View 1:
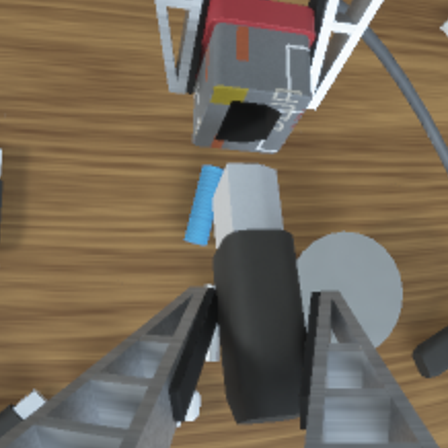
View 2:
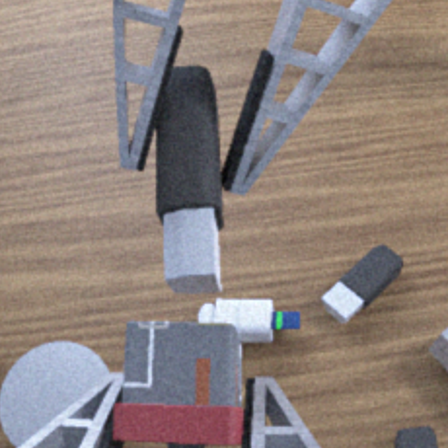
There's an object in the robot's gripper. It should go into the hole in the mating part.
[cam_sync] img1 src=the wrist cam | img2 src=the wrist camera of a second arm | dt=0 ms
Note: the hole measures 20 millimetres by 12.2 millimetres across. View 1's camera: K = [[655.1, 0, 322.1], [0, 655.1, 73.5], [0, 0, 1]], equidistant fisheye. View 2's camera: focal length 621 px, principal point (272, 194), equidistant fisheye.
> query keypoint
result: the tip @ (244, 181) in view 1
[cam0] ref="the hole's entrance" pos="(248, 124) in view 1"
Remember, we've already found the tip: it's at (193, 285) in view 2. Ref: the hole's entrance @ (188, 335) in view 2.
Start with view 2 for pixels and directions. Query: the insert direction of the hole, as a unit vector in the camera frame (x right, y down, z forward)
[0.00, 0.92, -0.39]

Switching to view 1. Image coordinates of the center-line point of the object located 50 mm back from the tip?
(269, 402)

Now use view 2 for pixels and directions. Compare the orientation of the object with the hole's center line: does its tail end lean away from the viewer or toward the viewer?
toward

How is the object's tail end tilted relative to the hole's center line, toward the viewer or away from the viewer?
toward

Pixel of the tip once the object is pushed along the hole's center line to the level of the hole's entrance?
(191, 338)

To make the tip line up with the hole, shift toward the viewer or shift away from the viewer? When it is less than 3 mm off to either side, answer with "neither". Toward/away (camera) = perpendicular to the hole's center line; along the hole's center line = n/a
toward

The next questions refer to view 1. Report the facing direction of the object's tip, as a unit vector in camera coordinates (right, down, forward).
[-0.14, -0.83, 0.54]

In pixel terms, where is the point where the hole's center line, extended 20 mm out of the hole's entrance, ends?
(249, 205)

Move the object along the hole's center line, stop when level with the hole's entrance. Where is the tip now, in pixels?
(243, 132)

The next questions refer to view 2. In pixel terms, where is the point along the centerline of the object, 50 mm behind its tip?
(188, 96)

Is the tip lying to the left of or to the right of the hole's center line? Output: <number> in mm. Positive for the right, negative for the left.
+1

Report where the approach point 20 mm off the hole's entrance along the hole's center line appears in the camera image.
(192, 248)

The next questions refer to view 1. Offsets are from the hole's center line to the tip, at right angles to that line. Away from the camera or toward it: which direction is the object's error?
Away from the camera.

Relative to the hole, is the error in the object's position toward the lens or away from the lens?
Away from the lens
